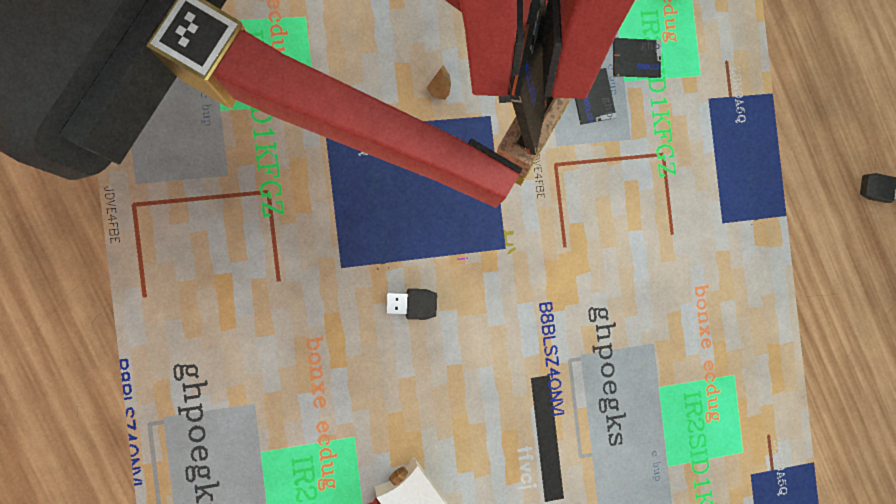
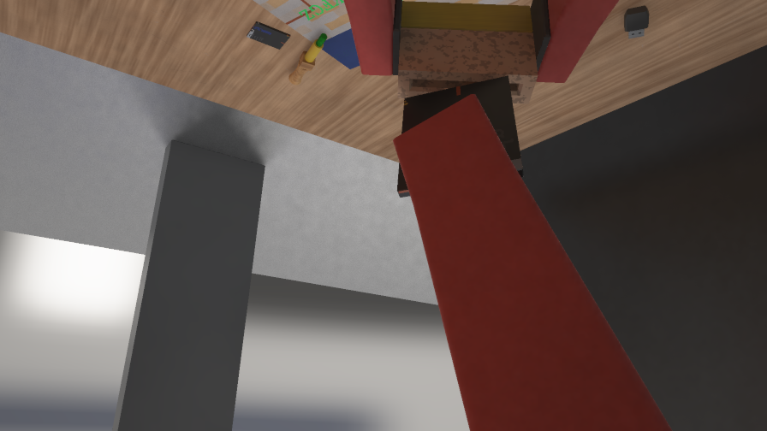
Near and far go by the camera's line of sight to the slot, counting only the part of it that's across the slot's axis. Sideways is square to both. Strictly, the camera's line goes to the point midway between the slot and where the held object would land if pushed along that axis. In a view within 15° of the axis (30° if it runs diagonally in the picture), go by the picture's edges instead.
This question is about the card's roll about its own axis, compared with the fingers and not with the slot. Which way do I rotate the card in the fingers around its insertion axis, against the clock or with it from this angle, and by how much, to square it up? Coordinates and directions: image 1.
Against the clock, 11°

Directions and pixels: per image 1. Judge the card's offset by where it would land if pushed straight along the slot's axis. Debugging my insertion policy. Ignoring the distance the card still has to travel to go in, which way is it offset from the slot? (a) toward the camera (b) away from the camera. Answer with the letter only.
a

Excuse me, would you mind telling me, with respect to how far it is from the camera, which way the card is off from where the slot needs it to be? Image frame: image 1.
Too near the camera

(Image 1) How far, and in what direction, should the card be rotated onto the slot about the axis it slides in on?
18 degrees clockwise

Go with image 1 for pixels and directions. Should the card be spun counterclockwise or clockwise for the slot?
Clockwise

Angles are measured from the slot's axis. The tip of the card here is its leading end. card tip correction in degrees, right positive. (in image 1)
-14

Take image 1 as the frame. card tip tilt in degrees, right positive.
14
